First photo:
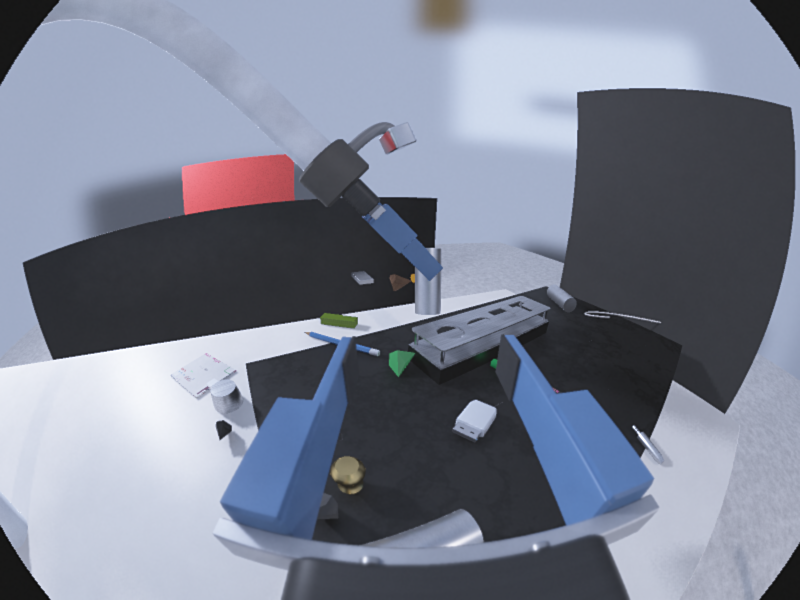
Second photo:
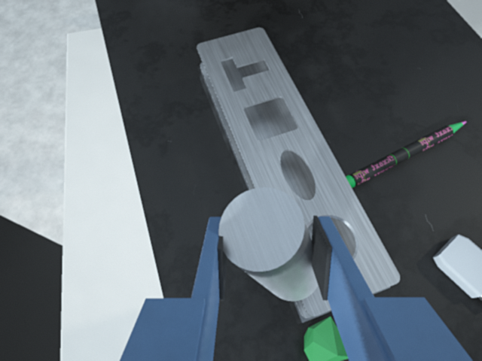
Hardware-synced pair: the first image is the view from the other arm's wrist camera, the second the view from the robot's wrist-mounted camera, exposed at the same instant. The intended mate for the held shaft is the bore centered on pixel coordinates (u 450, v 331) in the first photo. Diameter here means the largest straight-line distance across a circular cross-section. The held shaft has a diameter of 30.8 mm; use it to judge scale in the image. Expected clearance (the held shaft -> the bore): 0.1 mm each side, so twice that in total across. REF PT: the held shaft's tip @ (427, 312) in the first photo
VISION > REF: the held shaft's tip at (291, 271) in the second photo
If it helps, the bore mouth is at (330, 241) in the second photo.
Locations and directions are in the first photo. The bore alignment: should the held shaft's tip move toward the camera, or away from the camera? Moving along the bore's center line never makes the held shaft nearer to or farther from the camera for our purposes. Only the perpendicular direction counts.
Toward

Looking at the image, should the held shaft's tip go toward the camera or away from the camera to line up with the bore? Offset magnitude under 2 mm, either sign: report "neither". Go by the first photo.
Toward

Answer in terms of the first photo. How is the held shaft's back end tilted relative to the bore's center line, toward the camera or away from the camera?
Away

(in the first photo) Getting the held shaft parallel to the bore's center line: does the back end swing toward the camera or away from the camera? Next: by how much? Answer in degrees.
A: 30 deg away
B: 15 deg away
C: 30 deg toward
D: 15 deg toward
D

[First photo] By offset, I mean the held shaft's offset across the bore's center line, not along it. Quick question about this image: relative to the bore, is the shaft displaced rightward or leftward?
It's displaced leftward.

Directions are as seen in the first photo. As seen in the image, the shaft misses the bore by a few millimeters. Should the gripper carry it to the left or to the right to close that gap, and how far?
To the right, 28.4 mm

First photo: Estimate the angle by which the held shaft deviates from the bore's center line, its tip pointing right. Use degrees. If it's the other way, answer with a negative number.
4

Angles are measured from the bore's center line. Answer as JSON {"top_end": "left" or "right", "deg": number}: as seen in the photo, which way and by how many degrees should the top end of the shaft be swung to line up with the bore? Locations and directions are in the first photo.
{"top_end": "right", "deg": 4}
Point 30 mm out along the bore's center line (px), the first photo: (453, 307)
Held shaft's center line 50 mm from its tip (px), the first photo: (428, 270)
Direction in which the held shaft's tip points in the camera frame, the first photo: [0.00, 0.99, 0.13]
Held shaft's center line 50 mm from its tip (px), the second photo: (274, 246)
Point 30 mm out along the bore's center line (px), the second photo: (343, 226)
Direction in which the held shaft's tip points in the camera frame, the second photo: [0.28, 0.44, 0.85]
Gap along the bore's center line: 13.0 mm
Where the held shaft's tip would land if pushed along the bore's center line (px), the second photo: (289, 275)
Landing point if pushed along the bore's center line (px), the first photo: (427, 322)
